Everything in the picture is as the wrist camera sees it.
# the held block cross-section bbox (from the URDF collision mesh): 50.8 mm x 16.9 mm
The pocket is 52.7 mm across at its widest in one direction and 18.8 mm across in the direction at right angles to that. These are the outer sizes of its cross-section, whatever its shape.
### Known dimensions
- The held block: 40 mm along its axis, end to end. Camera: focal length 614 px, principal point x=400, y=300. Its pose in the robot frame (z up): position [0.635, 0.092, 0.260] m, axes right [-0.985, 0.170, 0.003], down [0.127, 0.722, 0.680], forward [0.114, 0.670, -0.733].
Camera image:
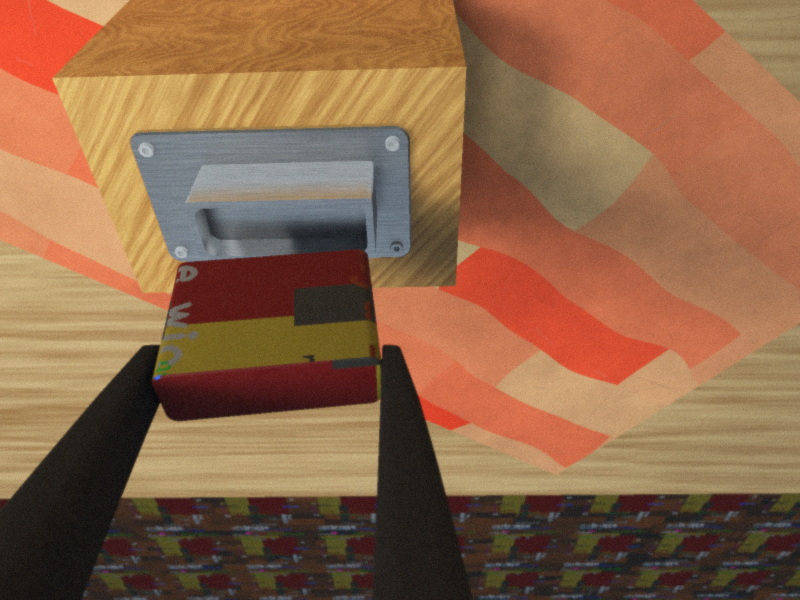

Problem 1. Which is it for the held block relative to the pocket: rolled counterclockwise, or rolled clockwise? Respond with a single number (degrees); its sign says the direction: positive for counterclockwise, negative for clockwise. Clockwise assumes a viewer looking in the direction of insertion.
-2
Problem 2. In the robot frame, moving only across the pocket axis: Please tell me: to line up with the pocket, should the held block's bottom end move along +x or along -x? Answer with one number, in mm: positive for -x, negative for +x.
-3.6
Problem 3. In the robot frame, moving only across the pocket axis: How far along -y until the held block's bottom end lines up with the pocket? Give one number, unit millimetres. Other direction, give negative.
-4.2
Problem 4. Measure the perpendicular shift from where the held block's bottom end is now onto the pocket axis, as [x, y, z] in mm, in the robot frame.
[3.6, 4.2, 0.0]
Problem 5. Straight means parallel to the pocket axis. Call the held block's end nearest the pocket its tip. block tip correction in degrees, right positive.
6
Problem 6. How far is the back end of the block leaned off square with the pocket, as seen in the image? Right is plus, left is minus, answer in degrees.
6°
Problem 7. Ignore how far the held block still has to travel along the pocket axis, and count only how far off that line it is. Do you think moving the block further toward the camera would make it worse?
Yes
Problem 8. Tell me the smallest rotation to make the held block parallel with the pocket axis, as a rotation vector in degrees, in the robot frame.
[2, 6, 0]
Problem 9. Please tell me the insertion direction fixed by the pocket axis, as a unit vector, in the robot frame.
[0.00, 0.00, -1.00]
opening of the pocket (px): x=283, y=231
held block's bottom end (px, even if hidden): x=277, y=278
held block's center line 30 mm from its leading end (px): x=273, y=359
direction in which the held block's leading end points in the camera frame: [-0.12, -0.68, 0.72]
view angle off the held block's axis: 41 deg
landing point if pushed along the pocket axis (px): x=290, y=219
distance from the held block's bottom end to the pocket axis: 5.5 mm
